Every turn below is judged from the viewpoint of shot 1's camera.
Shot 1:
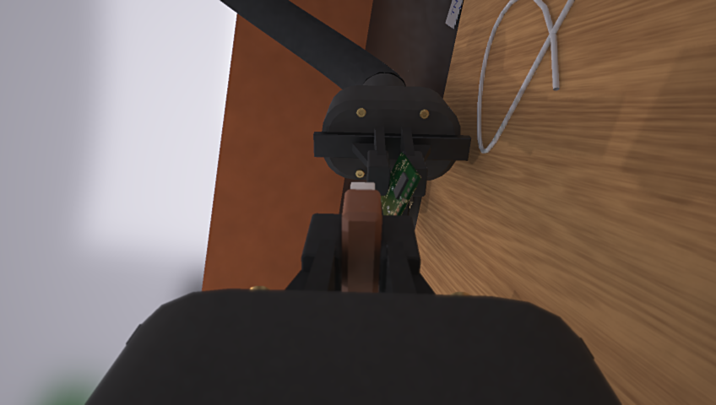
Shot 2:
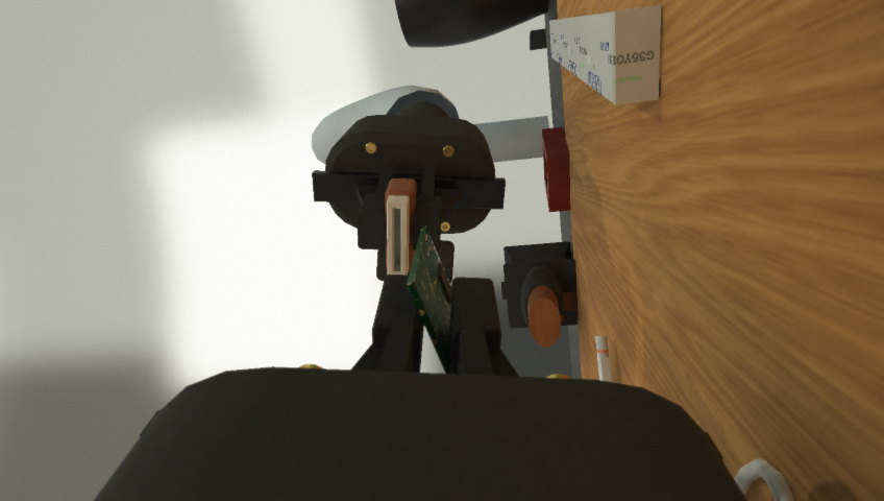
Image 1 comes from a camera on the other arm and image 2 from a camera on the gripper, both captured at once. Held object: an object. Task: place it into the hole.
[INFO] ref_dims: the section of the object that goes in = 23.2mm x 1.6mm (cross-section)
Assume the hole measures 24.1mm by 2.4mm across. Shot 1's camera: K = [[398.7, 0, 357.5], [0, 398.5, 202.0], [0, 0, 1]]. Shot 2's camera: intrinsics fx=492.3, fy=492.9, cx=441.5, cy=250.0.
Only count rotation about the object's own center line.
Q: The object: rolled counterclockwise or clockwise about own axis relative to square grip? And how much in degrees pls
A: 24° clockwise
